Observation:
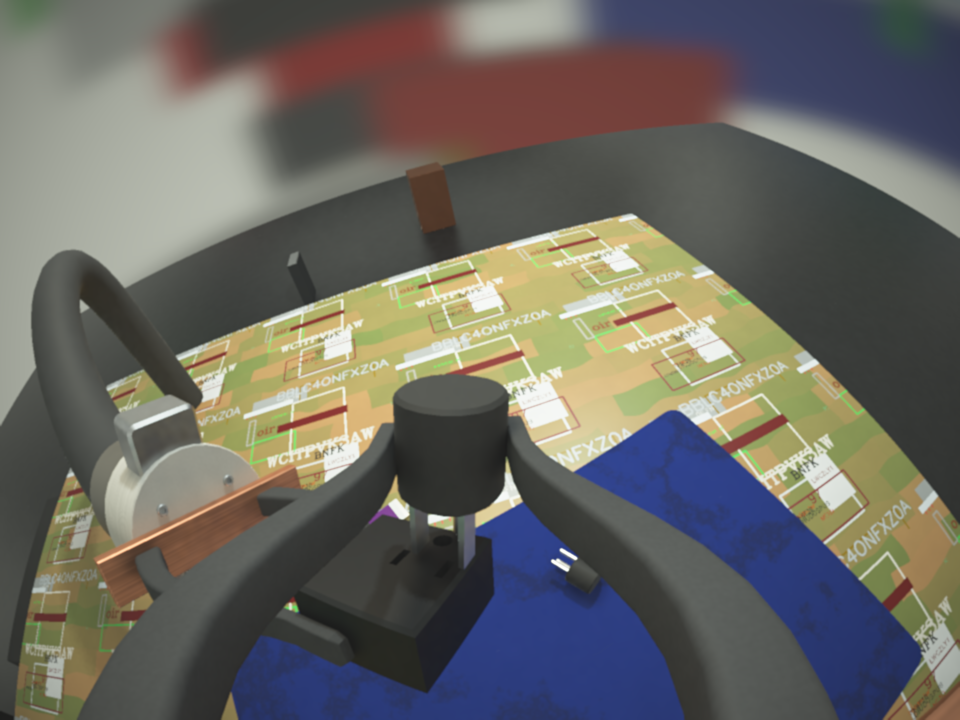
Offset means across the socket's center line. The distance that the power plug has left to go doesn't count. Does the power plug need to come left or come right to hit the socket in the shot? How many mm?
Left, 5.4 mm

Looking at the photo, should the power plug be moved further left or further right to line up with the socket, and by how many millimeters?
Further left, 5.4 mm

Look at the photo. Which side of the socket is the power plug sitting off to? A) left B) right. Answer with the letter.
B

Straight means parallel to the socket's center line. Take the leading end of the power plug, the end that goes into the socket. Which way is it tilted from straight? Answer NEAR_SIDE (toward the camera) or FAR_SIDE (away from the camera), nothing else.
FAR_SIDE

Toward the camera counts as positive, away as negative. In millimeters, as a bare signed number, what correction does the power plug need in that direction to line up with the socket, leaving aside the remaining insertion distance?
1.5

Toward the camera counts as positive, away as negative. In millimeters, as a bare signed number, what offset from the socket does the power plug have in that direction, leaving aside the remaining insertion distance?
-1.5

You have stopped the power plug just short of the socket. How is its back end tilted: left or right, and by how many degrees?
Right, 4°

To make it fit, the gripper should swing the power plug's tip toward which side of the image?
Right
